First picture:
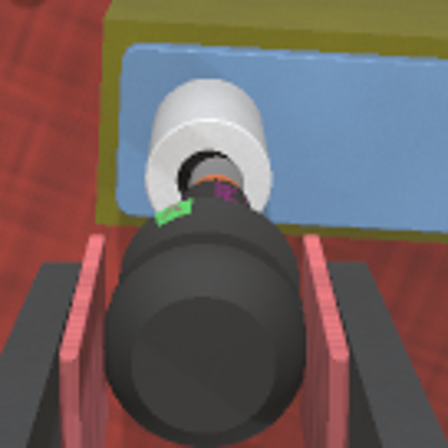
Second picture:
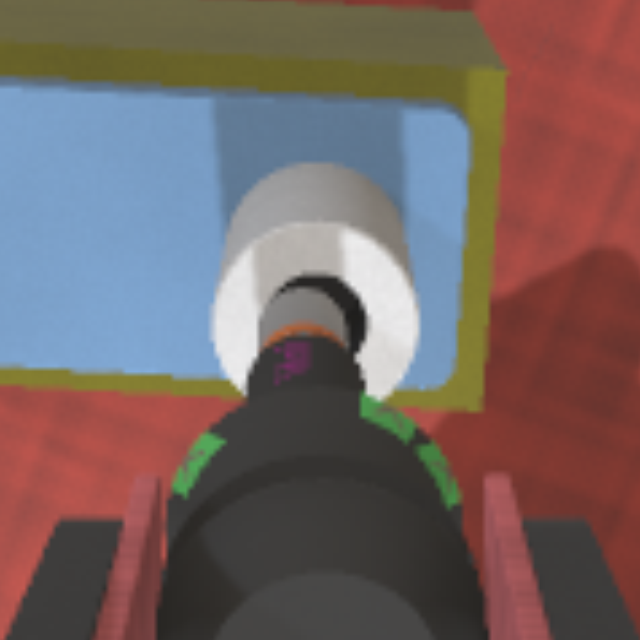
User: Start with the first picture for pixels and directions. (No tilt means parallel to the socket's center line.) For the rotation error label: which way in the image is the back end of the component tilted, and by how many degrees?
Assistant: Left, 2°
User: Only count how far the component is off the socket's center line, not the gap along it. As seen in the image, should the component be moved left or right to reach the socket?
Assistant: Left
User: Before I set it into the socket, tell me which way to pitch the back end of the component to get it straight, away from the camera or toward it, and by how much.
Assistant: Away from the camera by 2°
